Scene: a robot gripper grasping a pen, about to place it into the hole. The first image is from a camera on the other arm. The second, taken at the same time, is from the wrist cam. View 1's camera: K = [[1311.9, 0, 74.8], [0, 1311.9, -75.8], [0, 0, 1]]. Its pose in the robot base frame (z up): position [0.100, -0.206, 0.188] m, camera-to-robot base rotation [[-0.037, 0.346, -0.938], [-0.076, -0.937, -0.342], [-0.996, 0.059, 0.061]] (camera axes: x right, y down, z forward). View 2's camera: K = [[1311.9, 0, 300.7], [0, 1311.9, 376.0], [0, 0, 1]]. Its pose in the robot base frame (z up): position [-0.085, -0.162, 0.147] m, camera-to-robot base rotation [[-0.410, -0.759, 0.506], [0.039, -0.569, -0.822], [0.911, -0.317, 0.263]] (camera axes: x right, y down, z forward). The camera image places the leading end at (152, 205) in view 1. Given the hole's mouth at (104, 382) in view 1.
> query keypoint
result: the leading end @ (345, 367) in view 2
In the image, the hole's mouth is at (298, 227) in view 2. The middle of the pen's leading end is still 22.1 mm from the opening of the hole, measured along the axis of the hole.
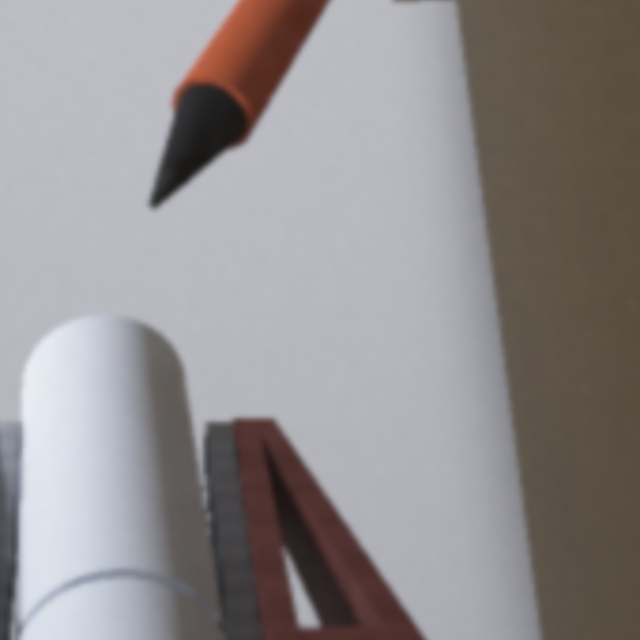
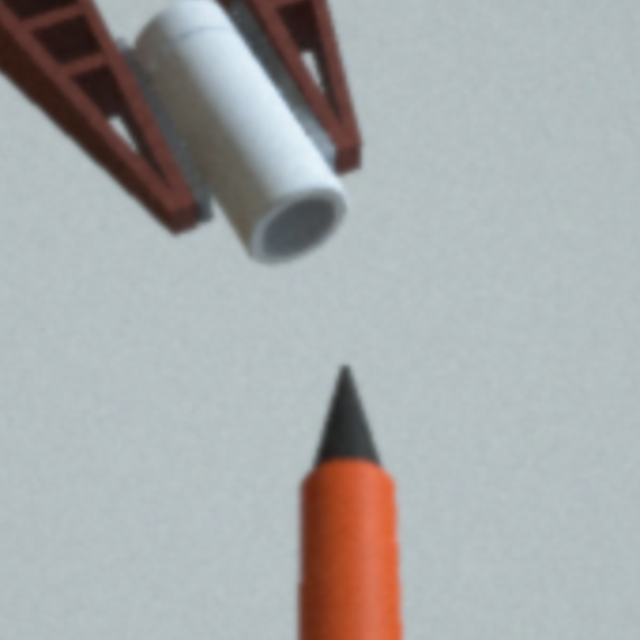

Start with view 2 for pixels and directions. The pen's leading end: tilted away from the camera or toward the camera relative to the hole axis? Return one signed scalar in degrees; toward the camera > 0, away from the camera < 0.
-21

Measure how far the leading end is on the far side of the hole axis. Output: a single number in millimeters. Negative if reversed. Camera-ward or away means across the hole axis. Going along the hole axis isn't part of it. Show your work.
View 2: leading end at (345, 367), hole at (298, 227)
View 1: leading end at (152, 205), hole at (104, 382)
Let g be the gap along the axis, d the offset away from view 2's camera, and s the offset to the right in view 2
s ≈ -4.0 mm
In view 2 it looks 15.4 mm out along the axis: 0.85 g + 0.53 d + 0.01 s = 15.4
In view 1 it looks 16.5 mm out along the axis: 0.6 g - 0.75 d + 0.29 s = 16.5
Solving: g = 21.9 mm, d = -6.0 mm
So: -6.0

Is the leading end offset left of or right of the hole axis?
left

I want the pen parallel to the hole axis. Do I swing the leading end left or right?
left

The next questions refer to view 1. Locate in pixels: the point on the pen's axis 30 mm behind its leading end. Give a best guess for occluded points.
(253, 50)

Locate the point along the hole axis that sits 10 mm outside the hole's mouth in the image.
(100, 314)

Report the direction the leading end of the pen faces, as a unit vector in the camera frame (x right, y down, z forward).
[-0.44, 0.45, -0.78]

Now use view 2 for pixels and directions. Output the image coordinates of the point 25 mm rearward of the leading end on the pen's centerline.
(348, 561)

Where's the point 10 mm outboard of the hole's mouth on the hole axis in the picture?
(338, 288)

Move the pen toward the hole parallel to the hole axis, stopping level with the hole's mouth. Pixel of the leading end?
(254, 222)

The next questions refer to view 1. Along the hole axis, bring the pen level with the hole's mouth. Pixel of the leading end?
(172, 336)

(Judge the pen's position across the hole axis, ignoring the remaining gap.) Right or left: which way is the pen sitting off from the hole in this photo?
right

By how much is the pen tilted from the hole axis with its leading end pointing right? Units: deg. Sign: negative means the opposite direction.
-28

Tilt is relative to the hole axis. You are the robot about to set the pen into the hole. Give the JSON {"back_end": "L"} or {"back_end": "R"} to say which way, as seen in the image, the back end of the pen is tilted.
{"back_end": "R"}
